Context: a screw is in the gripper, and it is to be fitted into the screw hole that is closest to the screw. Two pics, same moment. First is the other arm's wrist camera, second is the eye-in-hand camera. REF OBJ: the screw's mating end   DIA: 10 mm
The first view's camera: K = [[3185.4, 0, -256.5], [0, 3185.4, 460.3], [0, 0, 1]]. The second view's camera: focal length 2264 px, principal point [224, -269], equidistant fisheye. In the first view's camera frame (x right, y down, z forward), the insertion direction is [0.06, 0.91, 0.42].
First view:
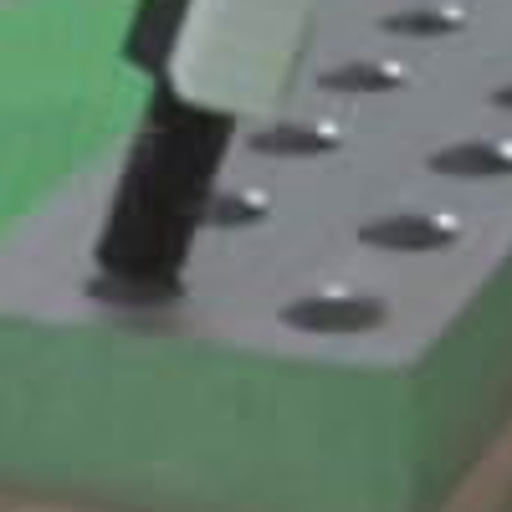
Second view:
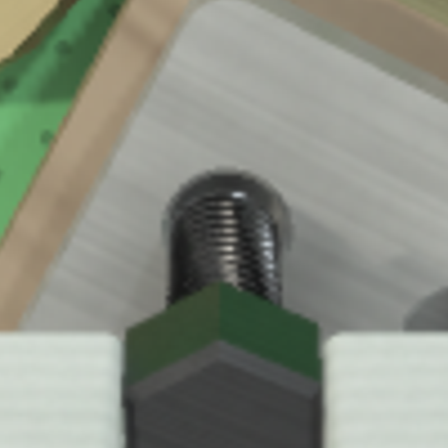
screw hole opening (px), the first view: [136, 284]
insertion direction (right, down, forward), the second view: [0.00, 0.02, 1.00]
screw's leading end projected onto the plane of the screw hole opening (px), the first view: [135, 285]
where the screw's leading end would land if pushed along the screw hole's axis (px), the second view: [224, 231]
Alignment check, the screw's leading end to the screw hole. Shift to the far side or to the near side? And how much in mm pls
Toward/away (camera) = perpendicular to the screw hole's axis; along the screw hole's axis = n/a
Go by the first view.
0.3 mm to the far side
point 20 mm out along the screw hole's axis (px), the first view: [133, 103]
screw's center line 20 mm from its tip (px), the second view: [224, 358]
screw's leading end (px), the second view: [224, 235]
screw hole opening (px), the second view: [227, 232]
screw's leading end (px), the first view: [135, 270]
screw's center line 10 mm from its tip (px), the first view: [165, 184]
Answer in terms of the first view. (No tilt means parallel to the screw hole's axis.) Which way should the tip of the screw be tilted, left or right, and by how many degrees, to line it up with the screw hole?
Right, 19 degrees
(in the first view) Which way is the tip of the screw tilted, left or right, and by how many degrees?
Left, 19 degrees
